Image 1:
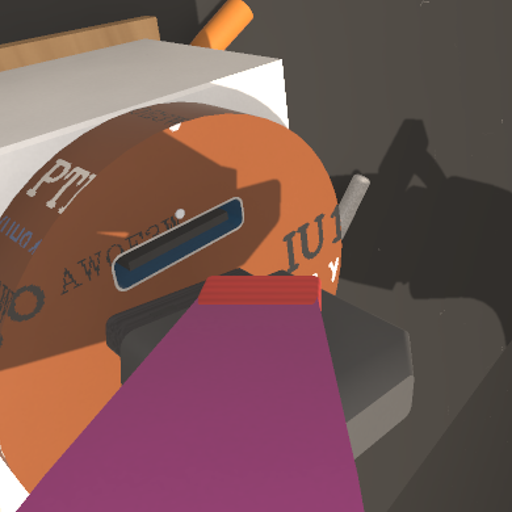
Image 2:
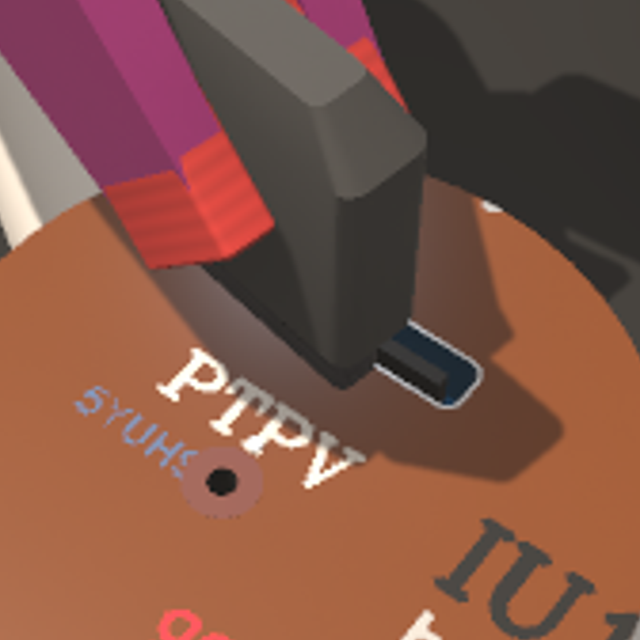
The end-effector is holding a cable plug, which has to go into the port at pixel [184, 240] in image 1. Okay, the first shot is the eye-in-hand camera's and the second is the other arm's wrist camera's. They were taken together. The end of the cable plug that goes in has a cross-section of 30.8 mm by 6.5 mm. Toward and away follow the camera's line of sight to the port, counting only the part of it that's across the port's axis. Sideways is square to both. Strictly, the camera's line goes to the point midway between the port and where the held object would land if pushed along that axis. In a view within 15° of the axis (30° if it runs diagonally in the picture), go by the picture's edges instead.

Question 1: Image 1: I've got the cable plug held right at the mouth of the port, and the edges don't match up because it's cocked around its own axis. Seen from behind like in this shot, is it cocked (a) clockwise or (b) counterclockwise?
a
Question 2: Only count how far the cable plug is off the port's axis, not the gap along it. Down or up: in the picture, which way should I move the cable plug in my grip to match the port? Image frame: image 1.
up
